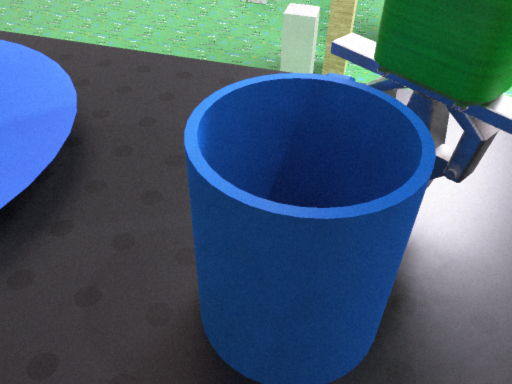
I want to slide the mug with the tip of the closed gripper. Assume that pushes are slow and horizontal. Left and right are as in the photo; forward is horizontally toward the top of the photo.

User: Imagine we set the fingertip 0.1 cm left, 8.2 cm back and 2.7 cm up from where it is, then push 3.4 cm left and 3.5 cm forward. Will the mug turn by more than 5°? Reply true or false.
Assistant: true
